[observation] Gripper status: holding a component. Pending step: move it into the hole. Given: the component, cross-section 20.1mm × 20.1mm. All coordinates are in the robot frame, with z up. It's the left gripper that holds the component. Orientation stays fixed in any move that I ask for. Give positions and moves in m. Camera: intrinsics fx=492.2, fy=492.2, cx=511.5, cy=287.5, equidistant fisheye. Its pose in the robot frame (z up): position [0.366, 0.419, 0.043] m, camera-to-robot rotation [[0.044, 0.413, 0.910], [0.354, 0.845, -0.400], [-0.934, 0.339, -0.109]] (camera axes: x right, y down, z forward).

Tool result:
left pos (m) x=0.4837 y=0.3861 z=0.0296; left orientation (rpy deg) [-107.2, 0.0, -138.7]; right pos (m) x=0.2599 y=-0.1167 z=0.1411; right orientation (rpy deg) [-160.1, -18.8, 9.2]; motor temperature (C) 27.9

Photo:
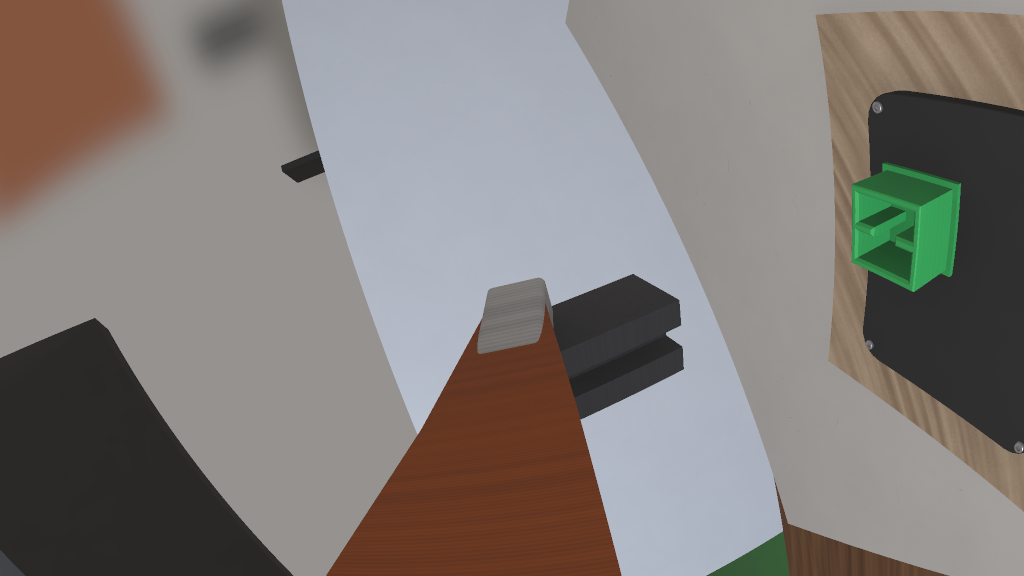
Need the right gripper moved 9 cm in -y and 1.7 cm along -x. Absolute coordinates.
x=0.2429 y=-0.2067 z=0.1411

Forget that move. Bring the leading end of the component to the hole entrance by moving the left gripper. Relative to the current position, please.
x=-0.0066 y=0.0071 z=-0.0812
